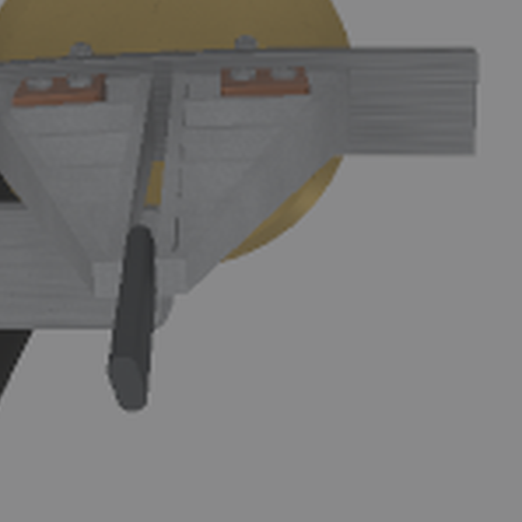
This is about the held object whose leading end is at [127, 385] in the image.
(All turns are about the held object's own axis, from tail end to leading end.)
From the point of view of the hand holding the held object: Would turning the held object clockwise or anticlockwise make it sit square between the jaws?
anticlockwise
